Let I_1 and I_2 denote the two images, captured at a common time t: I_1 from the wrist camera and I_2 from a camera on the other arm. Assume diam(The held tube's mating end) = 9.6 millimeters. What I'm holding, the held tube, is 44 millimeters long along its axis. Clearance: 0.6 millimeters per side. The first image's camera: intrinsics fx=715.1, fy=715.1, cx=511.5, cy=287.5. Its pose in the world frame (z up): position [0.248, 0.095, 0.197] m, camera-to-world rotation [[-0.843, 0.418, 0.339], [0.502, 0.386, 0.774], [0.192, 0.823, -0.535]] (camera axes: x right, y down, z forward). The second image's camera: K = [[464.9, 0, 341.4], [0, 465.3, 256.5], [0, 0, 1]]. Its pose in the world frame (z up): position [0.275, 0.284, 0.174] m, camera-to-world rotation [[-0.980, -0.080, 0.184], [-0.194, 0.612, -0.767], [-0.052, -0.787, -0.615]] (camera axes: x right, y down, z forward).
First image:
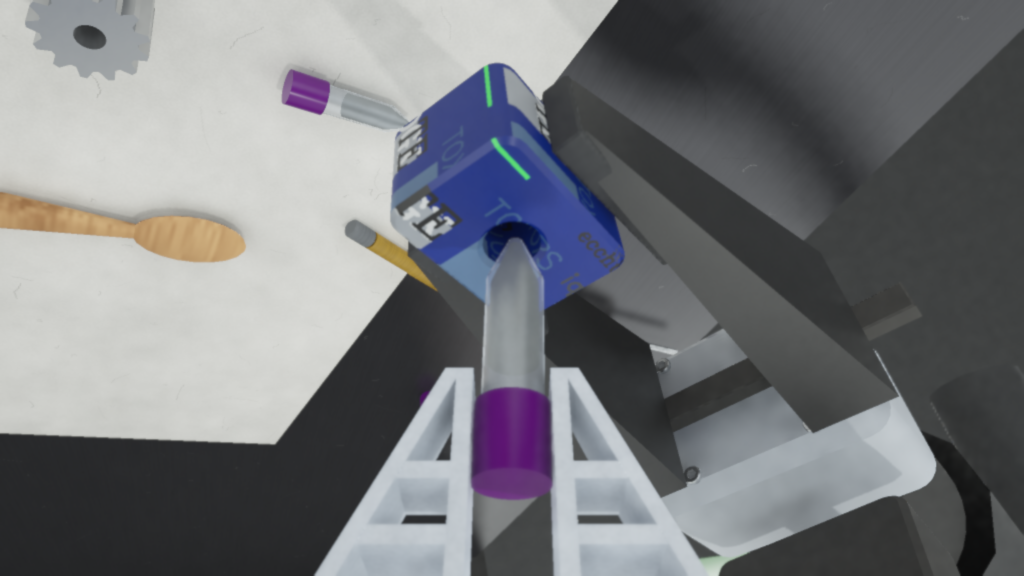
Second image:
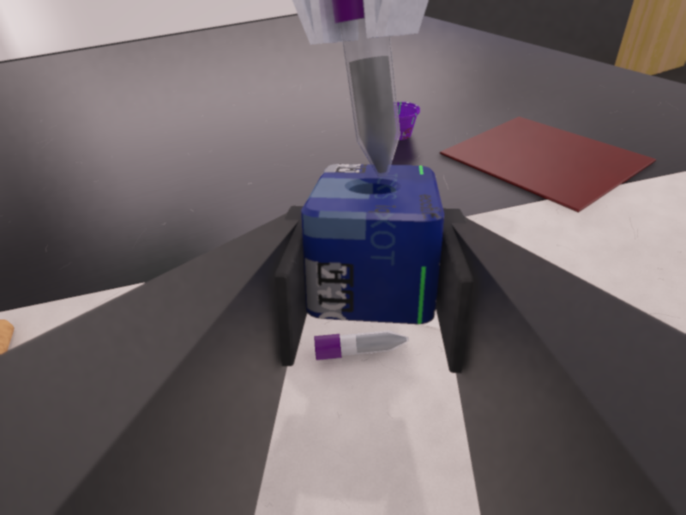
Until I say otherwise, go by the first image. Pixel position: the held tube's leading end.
[515, 242]
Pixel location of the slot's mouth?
[512, 247]
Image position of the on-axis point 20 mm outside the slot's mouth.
[522, 331]
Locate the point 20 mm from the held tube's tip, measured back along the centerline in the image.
[513, 337]
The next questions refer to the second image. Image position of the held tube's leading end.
[382, 175]
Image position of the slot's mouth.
[372, 185]
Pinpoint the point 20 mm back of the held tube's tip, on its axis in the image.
[371, 83]
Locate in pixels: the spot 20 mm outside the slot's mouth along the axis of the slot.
[374, 92]
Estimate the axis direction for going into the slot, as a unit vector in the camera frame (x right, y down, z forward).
[0.01, 0.90, 0.43]
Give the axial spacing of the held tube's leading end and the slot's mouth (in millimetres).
1.9
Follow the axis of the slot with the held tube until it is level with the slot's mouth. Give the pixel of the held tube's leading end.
[382, 183]
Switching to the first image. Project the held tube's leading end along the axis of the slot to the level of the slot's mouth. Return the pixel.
[514, 235]
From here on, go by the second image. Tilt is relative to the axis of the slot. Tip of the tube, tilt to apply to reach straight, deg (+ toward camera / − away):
2°
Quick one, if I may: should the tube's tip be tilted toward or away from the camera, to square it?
Toward
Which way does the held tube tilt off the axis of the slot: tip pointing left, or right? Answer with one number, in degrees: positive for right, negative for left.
8
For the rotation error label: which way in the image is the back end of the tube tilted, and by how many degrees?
Left, 8°
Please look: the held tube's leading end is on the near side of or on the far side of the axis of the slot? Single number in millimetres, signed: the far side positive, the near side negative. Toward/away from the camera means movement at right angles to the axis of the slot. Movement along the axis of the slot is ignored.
2.1
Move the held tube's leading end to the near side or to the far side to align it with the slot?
Near side
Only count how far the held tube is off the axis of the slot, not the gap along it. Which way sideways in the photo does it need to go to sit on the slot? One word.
left
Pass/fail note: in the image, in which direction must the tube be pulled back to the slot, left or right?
Left
